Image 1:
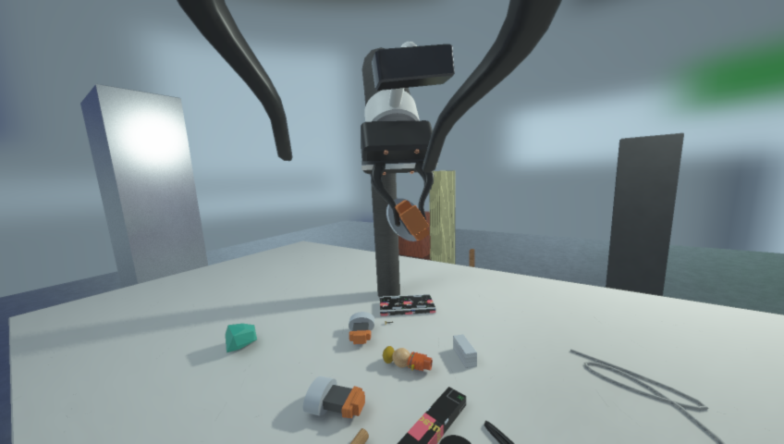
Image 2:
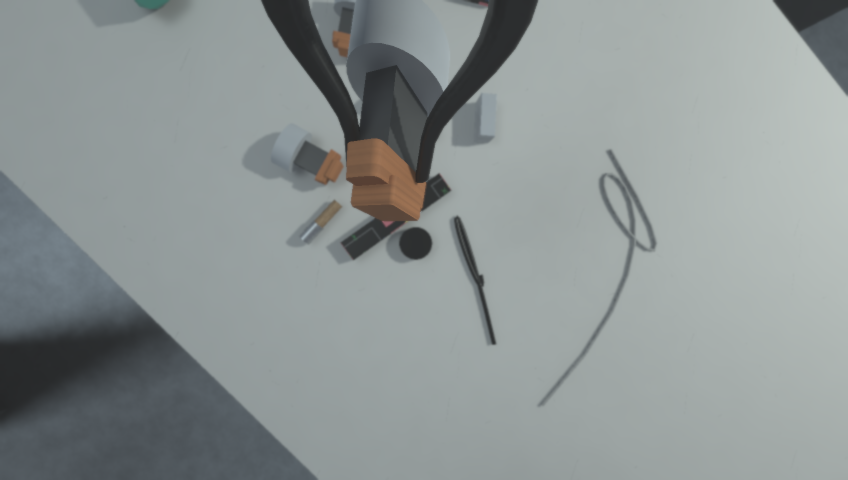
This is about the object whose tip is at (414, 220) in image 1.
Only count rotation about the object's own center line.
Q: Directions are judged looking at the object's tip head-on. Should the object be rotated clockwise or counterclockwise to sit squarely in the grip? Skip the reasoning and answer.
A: clockwise
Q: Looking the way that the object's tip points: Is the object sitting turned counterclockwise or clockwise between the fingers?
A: clockwise
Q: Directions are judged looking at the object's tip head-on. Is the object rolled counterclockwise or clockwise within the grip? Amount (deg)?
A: counterclockwise, 30°
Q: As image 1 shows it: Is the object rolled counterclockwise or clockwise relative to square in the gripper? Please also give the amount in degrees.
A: counterclockwise, 30°
